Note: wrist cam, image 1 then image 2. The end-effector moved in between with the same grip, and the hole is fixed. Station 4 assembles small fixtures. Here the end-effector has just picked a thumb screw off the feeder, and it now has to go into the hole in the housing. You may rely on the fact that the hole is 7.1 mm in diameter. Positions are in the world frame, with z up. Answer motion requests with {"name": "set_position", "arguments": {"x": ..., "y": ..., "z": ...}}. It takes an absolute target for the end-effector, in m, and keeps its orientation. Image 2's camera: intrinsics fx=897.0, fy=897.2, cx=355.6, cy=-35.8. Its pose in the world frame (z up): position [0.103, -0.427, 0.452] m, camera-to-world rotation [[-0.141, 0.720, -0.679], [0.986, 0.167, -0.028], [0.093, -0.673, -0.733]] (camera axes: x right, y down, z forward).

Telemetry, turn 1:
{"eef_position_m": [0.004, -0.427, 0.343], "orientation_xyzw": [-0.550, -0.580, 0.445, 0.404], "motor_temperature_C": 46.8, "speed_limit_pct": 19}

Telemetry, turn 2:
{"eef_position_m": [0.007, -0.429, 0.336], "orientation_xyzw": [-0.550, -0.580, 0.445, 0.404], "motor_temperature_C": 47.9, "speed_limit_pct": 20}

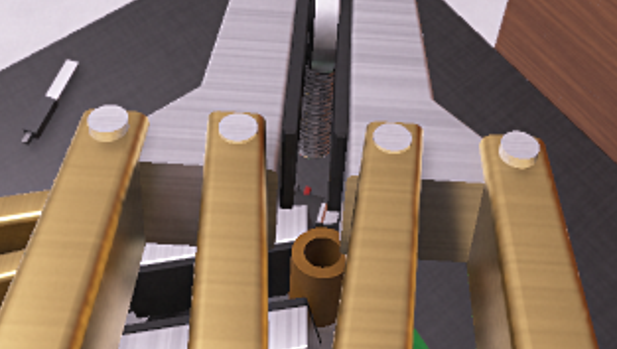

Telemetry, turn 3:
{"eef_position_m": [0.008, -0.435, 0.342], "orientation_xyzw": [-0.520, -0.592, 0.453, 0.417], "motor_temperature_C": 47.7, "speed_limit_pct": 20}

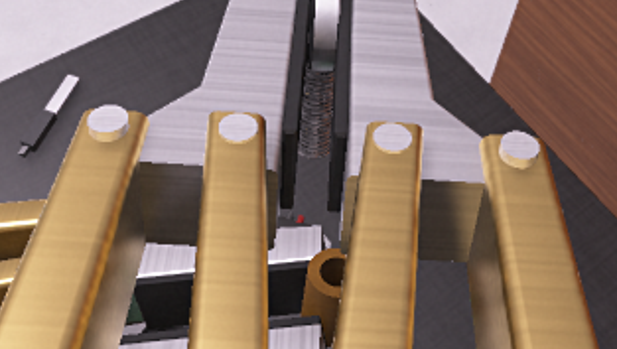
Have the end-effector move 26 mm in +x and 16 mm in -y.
{"name": "set_position", "arguments": {"x": 0.034, "y": -0.451, "z": 0.342}}
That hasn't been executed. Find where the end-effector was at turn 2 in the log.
[0.007, -0.429, 0.336]
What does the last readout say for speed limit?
20%
